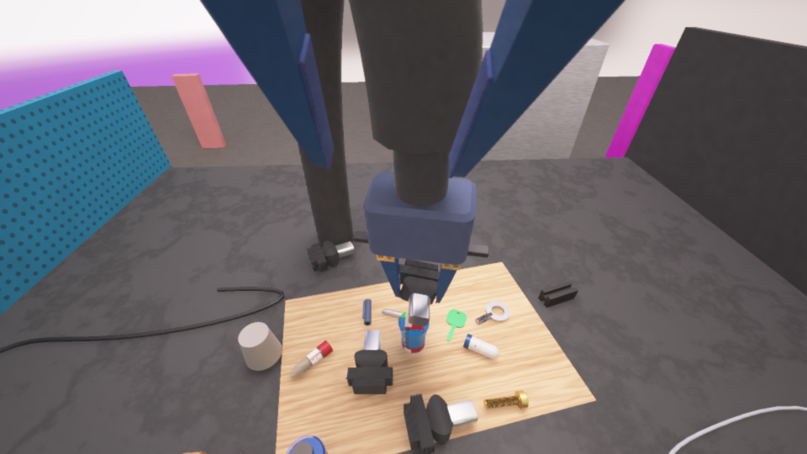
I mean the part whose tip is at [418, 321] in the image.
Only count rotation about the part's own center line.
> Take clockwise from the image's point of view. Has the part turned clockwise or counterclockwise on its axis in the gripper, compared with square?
clockwise
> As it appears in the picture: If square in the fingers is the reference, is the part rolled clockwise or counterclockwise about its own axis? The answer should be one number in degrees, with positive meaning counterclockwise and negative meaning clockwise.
-12
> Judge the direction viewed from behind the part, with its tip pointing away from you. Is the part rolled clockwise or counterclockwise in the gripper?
counterclockwise
